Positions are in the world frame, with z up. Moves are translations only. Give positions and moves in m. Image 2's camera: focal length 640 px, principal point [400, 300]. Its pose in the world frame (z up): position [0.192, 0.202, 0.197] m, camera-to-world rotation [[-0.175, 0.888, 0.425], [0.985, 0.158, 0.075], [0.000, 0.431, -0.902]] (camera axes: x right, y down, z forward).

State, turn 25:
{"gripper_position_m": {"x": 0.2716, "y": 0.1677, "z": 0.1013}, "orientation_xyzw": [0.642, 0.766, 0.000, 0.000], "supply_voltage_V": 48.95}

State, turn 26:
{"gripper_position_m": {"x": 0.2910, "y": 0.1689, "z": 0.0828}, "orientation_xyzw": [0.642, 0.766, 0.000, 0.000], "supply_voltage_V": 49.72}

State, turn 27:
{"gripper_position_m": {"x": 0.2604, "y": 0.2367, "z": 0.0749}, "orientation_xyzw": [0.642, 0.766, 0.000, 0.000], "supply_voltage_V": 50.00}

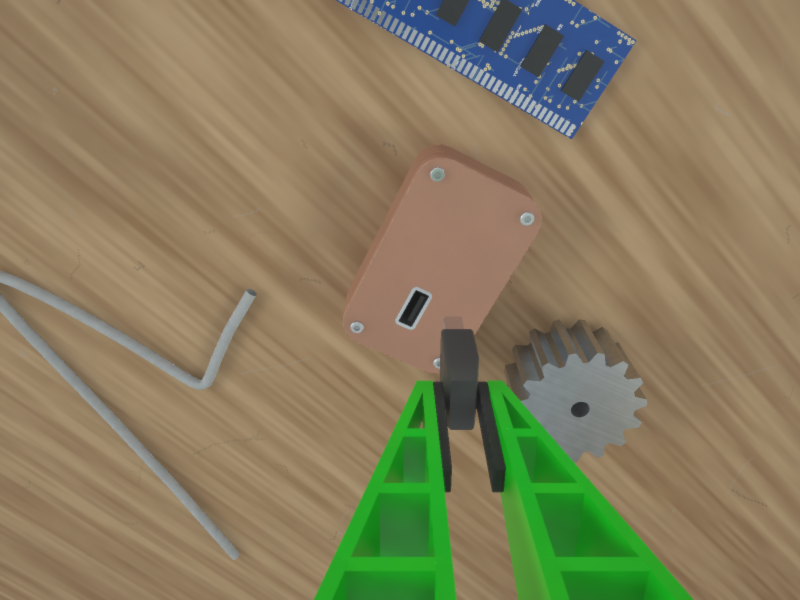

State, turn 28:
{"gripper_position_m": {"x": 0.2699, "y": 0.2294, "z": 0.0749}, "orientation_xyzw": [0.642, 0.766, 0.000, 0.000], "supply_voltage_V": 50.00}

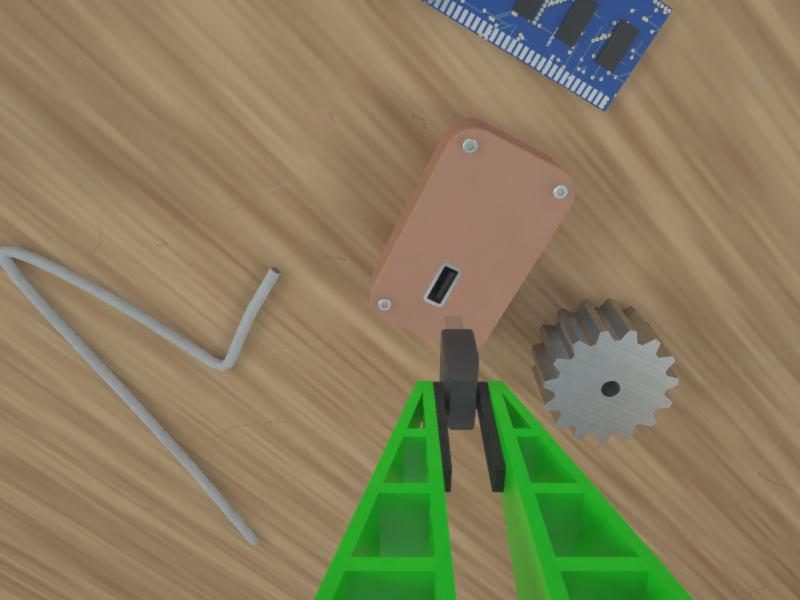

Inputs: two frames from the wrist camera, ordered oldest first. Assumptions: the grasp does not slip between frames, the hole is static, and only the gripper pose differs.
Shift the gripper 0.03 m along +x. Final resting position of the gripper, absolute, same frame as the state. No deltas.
{"x": 0.2999, "y": 0.2294, "z": 0.0749}

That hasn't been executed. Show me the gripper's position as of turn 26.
{"x": 0.2910, "y": 0.1689, "z": 0.0828}

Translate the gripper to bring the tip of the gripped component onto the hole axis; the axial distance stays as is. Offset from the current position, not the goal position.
{"x": 0.0009, "y": -0.0002, "z": 0.0000}
